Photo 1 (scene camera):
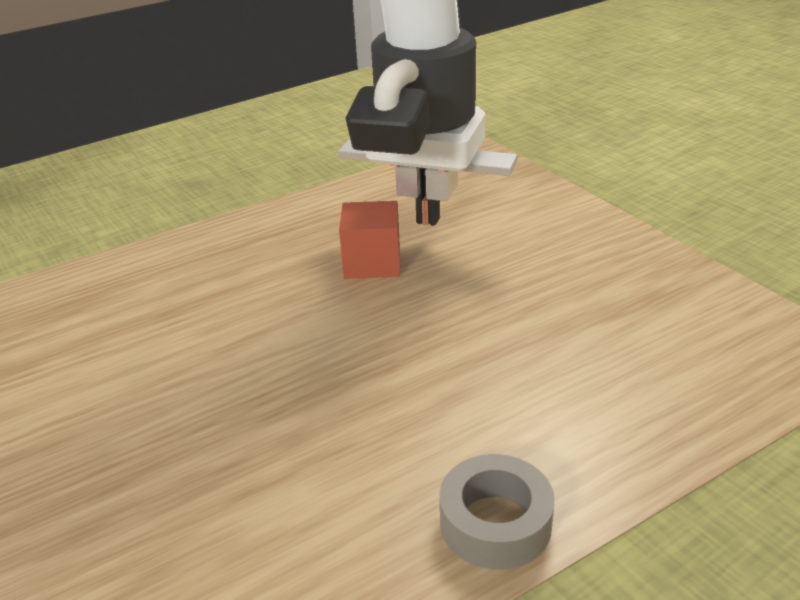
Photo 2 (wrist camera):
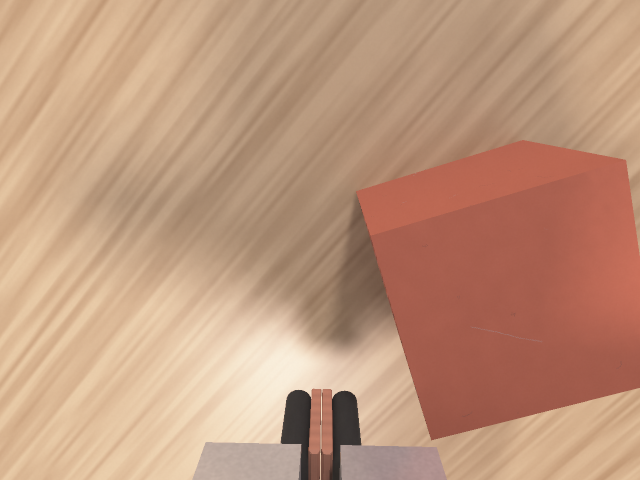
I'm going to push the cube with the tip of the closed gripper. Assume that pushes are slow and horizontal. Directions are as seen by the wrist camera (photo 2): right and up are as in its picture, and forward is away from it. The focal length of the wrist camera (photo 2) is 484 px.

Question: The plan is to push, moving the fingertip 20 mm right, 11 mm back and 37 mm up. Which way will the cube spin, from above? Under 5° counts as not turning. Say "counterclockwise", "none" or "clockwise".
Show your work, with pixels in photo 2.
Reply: The push goes from [321, 416] to [424, 246].
In photo 2, it goes mostly up.
The center of mass is at [482, 271].
The push's line passes left of the center of mass.
Pushing up, left of the center of mass, turns it clockwise.
Answer: clockwise

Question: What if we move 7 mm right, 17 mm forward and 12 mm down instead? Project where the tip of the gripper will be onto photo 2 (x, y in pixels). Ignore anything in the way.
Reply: [348, 437]

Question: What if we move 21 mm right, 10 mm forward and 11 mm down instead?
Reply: [409, 447]

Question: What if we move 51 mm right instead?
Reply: [557, 416]

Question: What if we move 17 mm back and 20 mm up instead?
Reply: [321, 340]

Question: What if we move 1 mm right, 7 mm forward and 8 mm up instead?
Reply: [326, 372]
